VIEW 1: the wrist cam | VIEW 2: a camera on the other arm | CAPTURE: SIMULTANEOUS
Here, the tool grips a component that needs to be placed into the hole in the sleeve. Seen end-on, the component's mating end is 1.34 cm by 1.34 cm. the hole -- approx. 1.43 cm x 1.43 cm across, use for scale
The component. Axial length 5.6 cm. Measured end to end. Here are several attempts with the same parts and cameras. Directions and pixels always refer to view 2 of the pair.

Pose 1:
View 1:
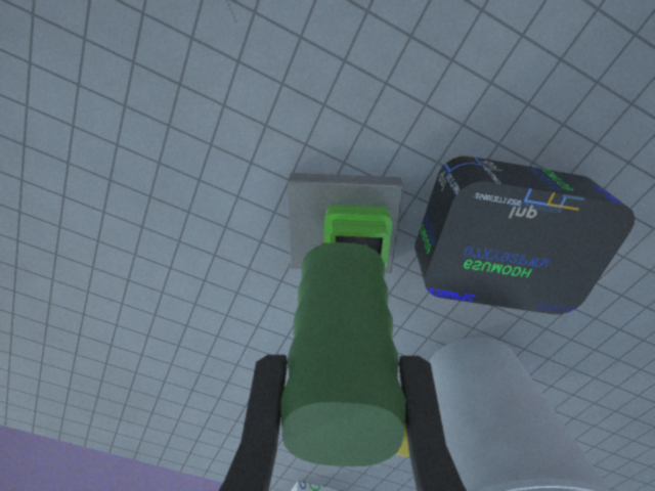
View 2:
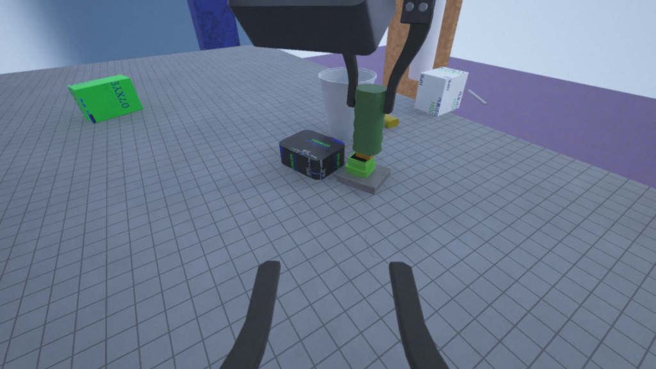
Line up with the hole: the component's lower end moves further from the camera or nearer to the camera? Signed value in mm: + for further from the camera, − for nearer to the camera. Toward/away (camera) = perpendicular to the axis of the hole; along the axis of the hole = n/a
1.6
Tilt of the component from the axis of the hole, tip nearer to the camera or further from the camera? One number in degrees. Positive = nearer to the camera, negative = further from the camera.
0.0
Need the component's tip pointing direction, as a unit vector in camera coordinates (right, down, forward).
[0.01, 0.80, 0.59]

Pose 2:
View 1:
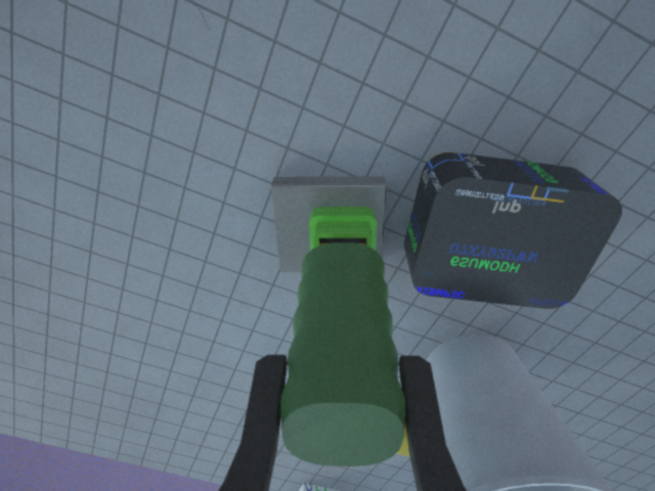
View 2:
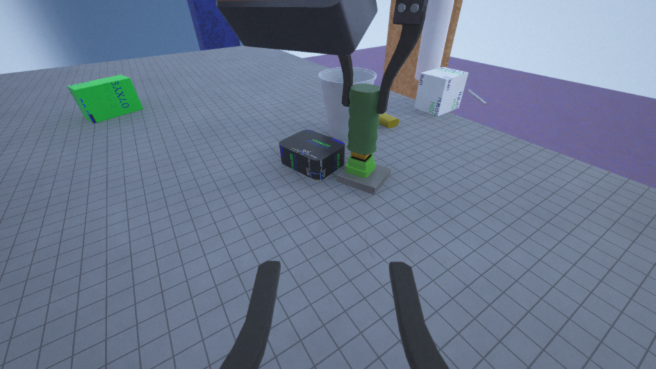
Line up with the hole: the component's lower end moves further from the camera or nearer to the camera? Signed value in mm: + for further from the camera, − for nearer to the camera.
0.0
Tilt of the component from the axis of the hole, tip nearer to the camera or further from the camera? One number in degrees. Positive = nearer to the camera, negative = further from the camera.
0.0
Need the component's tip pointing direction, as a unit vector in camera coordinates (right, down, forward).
[0.01, 0.80, 0.59]

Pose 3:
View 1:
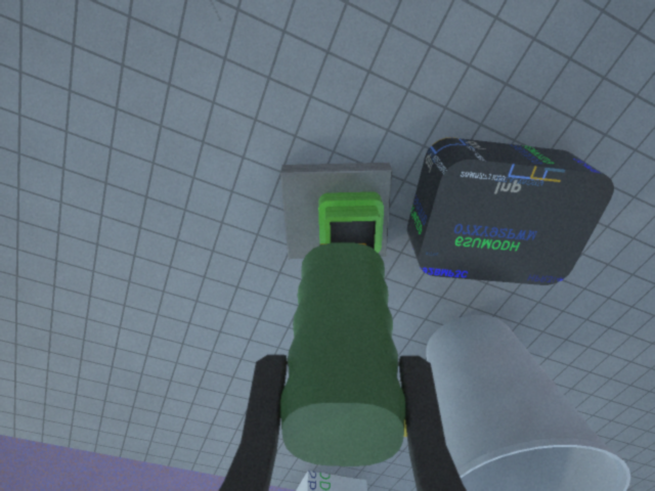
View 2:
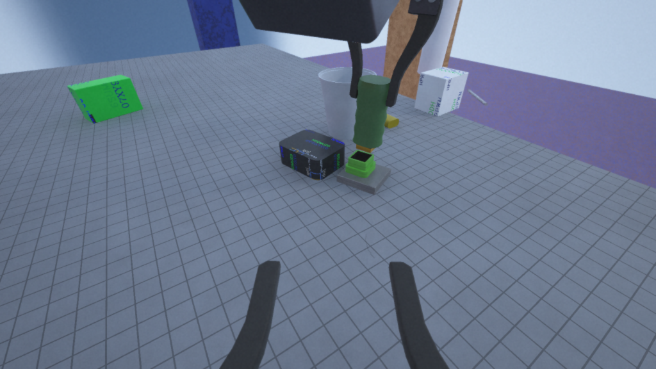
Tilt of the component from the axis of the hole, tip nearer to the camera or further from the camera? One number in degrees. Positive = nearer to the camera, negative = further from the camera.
-1.3
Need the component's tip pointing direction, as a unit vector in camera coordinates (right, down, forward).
[-0.03, 0.79, 0.62]
